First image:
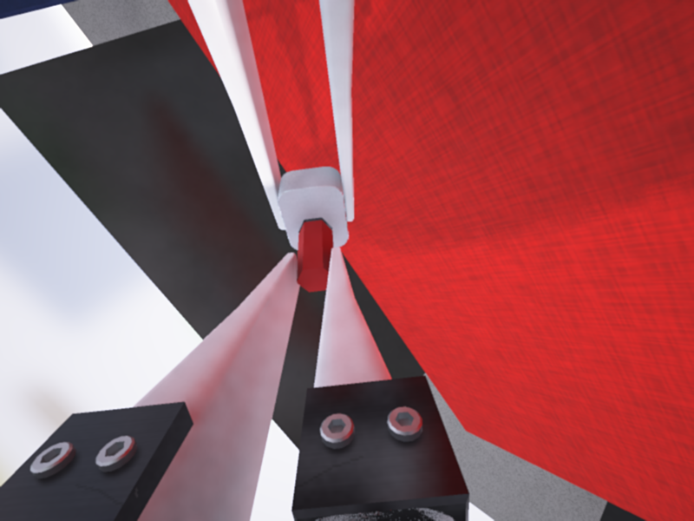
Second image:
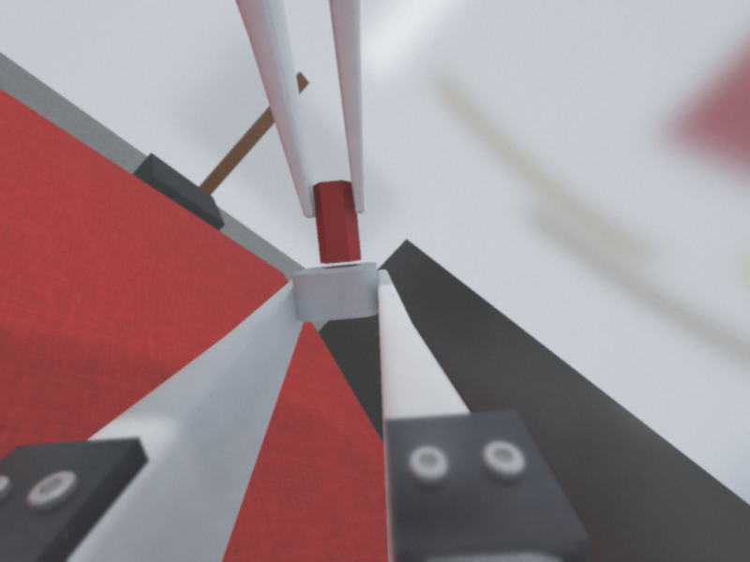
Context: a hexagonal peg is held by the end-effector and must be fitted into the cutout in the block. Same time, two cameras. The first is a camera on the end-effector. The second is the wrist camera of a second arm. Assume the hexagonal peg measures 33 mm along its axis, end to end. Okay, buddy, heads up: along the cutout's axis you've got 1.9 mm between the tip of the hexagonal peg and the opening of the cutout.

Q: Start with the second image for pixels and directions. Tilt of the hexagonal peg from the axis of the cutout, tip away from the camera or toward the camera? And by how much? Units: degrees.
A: 0 deg
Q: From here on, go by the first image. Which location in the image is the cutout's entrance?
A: (315, 230)
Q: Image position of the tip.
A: (315, 232)
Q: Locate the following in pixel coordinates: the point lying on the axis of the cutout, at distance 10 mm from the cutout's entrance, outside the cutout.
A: (315, 243)
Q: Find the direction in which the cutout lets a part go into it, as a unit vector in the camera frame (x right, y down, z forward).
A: [-0.06, -0.72, 0.69]
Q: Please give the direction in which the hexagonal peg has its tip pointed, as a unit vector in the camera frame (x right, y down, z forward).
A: [-0.06, -0.72, 0.69]
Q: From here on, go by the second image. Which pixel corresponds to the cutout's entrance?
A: (341, 266)
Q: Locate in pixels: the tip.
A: (340, 261)
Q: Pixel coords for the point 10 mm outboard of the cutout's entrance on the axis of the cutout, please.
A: (339, 243)
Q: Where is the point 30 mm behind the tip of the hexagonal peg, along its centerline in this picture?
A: (333, 190)
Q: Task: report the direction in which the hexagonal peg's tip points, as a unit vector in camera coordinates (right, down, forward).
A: [0.09, 0.99, 0.13]
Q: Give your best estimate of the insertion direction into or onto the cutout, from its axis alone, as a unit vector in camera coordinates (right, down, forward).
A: [0.09, 0.99, 0.13]
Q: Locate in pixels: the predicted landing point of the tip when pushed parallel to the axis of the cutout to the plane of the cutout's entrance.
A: (341, 266)
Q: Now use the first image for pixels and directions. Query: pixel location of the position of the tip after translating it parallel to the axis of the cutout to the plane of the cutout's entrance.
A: (315, 230)
